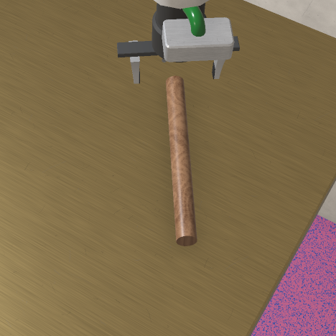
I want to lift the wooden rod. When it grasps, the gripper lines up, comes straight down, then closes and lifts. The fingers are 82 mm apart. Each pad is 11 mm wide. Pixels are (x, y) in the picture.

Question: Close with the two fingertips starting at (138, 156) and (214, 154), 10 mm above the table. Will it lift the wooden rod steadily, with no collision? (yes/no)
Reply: yes
